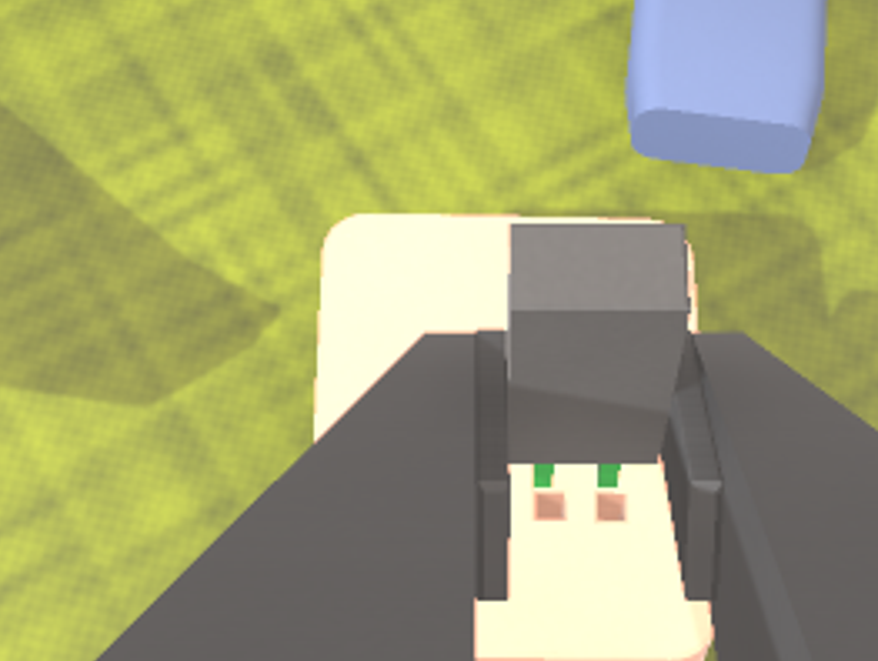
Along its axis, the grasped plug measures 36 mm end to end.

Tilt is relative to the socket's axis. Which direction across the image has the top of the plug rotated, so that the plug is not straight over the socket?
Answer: Left
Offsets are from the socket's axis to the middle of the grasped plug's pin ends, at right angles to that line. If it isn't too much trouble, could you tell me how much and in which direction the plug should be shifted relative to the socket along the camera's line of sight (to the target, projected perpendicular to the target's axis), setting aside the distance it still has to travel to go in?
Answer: 2.2 mm away from the camera
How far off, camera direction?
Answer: 2.2 mm too close to the camera.
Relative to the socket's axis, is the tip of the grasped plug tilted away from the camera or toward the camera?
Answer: away
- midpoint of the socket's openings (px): (581, 504)
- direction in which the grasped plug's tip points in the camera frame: [0.00, 0.51, 0.86]
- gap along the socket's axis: 9.4 mm
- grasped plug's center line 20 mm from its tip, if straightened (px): (598, 359)
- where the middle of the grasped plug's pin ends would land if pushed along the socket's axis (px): (565, 525)
